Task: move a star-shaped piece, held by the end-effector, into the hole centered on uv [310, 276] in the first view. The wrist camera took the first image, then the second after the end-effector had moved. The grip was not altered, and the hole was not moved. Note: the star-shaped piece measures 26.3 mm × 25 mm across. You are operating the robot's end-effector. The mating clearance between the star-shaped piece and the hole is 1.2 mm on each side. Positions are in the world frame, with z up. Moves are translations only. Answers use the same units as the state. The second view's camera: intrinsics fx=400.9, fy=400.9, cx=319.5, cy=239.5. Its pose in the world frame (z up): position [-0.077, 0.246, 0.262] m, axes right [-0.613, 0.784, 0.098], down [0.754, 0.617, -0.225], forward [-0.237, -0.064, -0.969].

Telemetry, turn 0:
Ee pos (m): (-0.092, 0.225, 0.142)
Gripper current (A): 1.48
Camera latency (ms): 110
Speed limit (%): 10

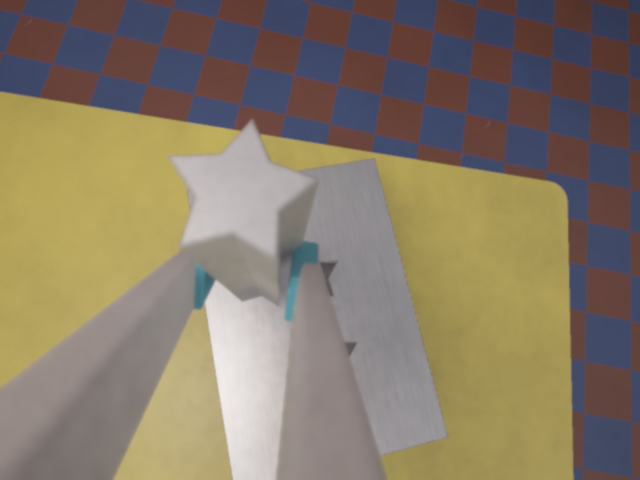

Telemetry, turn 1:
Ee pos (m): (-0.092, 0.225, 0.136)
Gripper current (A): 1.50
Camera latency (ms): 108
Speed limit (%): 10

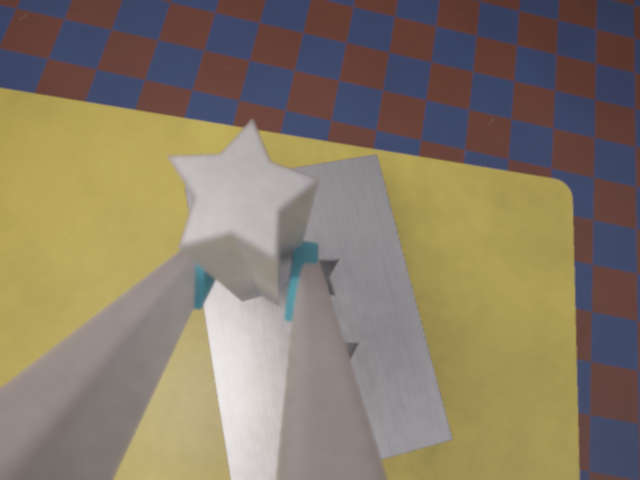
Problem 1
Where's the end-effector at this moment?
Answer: (-0.092, 0.225, 0.136)
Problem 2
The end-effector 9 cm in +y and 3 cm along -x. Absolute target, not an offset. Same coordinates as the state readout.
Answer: (-0.122, 0.315, 0.136)
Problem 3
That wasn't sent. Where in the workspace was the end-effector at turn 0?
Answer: (-0.092, 0.225, 0.142)
